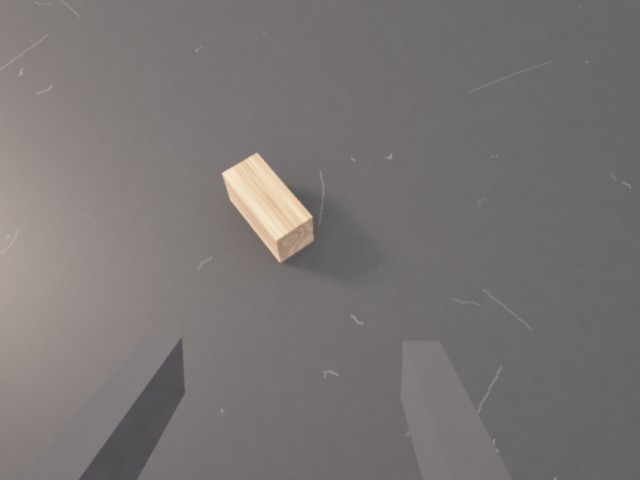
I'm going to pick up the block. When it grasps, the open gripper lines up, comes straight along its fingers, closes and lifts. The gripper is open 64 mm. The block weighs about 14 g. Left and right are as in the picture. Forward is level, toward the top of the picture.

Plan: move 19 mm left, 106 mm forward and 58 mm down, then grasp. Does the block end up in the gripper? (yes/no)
yes

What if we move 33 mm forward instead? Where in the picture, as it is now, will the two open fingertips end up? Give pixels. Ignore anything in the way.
(197, 262) and (393, 265)
